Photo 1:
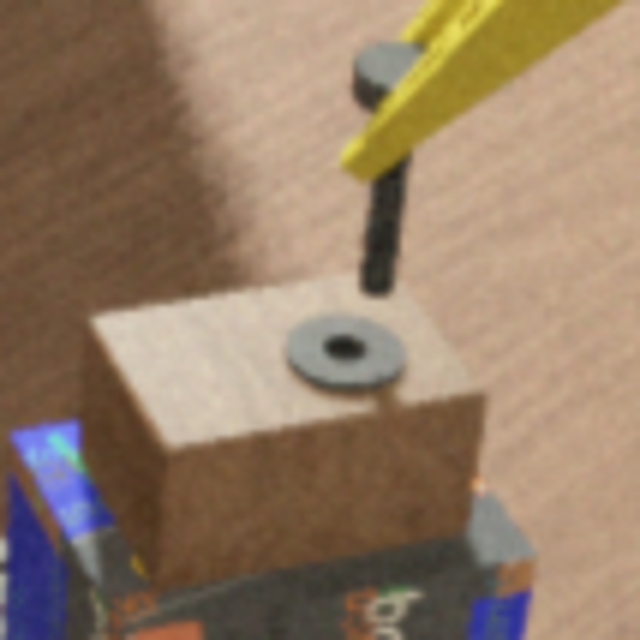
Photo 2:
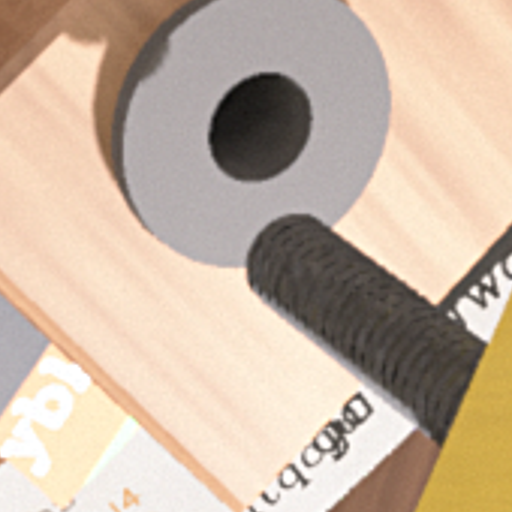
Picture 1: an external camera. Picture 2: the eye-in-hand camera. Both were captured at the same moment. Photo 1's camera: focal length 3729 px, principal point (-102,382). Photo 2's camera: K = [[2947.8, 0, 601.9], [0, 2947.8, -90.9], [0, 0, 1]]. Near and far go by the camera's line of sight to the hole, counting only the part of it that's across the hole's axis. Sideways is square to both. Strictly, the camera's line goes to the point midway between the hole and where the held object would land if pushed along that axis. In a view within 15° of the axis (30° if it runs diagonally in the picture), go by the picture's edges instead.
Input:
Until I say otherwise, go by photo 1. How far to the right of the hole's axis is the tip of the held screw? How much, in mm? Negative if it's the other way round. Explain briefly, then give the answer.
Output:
Tip at (376,289), hole at (345,348)
Gap along the axis ≈ 8.5 mm
Pushed straight in, it lands at (370,334)
Its miss has a component of 23.2 px to the right
Scale that way ≈ 6.59 px/mm
Offset = 23.2 / 6.59 = 3.5 mm
=> 3.5
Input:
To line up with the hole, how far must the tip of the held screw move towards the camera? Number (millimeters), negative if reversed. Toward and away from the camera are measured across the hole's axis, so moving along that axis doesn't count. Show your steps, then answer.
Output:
Photo 1: tip at (376,289), hole at (345,348)
Photo 2: tip at (287,258), hole at (260,127)
Let g be the gap along the axis, d the offset away from photo 1's camera, and s the offset to the right in photo 1
s ≈ 3.5 mm
In photo 1 it looks 9.4 mm out along the axis: 0.81 g + 0.58 d = 9.4
In photo 2 it looks 5.5 mm across the axis (down is positive): 0.62 d + 0.78 s = 5.5
Solving: g = 8.4 mm, d = 4.5 mm
=> 4.5
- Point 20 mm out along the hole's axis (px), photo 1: (358,240)
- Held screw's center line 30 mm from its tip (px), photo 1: (396,121)
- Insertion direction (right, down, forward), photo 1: [-0.02, 0.80, 0.60]
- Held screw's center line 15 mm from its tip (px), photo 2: (413,355)
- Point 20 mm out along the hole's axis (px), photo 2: (422,238)
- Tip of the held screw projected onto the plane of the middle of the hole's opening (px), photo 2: (223,210)
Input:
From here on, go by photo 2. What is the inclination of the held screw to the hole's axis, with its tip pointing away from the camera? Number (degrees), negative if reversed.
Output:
-1
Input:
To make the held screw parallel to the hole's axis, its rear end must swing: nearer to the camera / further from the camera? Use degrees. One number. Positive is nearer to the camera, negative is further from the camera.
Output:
1
